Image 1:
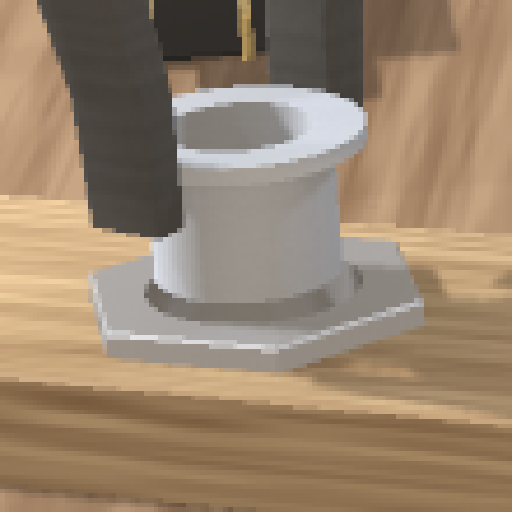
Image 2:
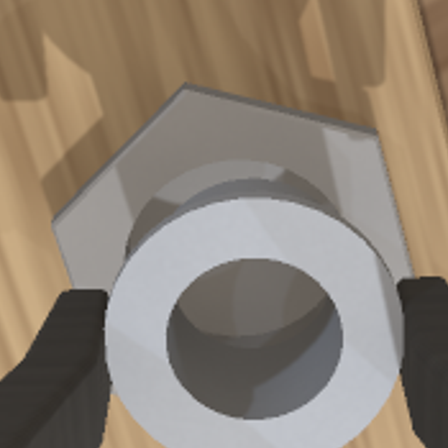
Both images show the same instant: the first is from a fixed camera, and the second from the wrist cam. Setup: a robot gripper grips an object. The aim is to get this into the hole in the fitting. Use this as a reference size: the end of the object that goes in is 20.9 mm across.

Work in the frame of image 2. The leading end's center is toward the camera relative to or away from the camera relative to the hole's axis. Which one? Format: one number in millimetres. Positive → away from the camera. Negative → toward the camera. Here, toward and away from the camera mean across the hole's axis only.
0
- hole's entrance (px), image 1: [253, 285]
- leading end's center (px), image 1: [248, 270]
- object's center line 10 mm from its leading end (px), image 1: [241, 184]
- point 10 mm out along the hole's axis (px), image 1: [247, 200]
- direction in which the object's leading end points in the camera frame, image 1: [0.08, 0.97, 0.23]
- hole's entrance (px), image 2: [239, 270]
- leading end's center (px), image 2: [251, 274]
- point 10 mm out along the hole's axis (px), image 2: [240, 307]
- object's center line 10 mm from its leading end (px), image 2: [253, 312]
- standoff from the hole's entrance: 2 mm
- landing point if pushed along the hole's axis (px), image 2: [251, 266]
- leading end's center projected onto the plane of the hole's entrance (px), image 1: [250, 290]
